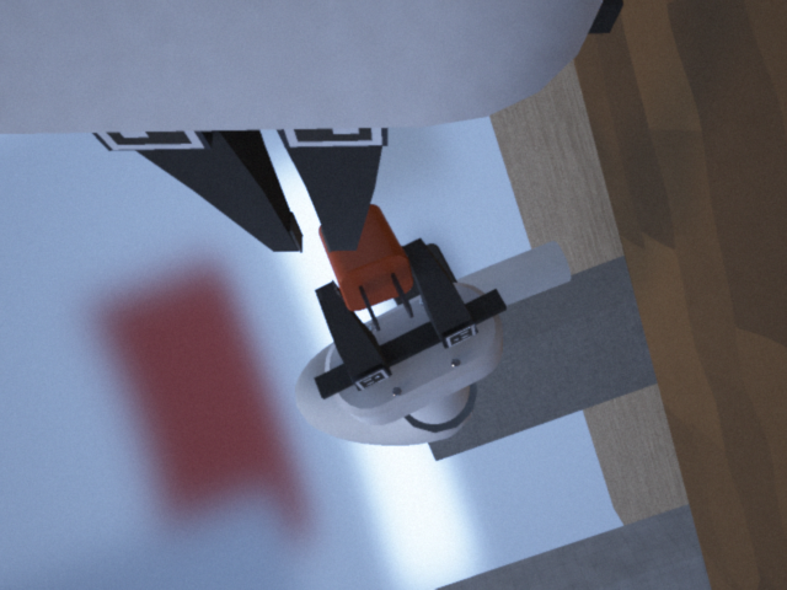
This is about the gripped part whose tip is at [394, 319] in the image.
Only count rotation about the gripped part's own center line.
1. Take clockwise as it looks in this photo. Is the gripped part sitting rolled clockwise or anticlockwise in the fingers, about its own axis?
clockwise
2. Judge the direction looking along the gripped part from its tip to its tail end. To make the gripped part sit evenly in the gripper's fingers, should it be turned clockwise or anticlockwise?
anticlockwise
